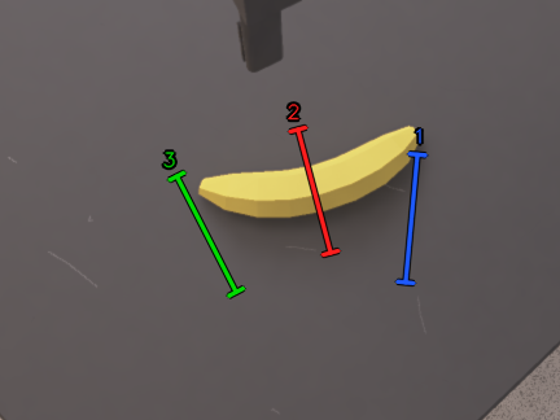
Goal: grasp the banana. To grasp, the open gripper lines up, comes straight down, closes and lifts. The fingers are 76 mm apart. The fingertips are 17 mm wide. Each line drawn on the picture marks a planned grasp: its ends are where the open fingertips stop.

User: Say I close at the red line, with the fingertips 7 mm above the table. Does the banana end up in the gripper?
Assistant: Yes.
